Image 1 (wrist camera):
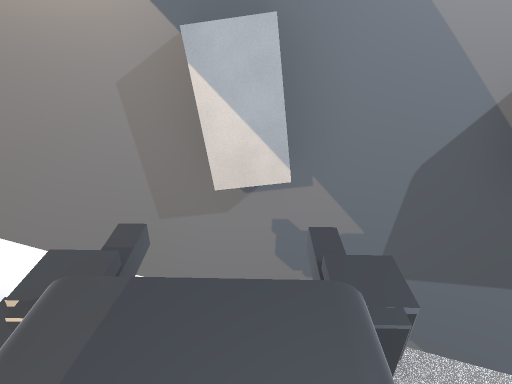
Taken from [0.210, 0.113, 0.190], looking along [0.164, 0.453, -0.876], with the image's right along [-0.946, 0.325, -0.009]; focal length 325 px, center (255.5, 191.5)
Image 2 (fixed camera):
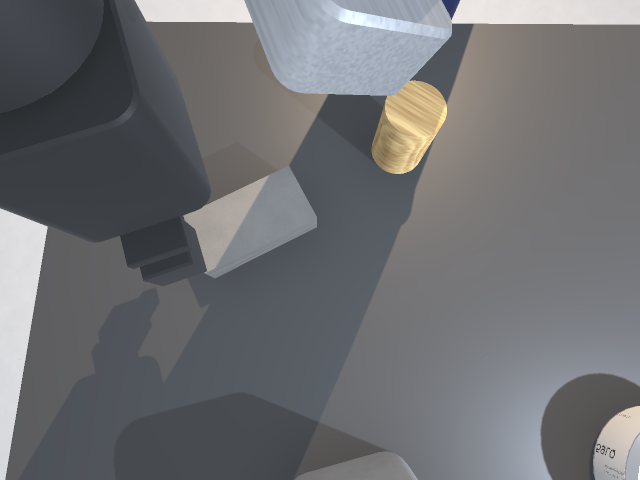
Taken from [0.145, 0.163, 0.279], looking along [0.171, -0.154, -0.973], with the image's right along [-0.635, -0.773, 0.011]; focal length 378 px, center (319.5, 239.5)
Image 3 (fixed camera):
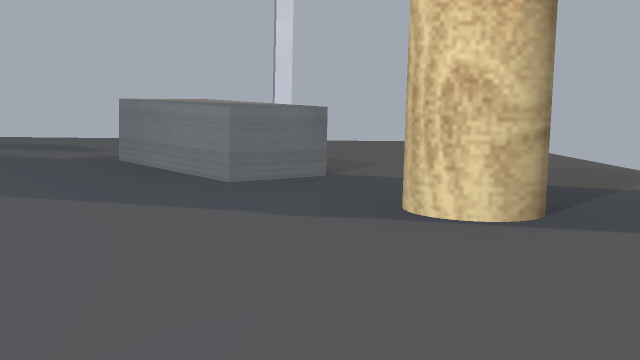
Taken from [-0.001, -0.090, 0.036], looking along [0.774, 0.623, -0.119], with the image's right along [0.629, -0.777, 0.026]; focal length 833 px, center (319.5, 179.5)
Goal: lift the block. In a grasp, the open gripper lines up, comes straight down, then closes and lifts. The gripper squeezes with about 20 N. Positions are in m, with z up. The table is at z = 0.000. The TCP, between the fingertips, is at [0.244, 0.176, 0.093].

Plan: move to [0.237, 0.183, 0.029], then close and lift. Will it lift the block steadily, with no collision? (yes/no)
no

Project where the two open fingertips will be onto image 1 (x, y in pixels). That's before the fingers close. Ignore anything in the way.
[201, 168] and [308, 170]

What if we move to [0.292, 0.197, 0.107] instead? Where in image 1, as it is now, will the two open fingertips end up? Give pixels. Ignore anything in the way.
[50, 329] and [202, 331]

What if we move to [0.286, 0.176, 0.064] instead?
[87, 219] and [212, 222]
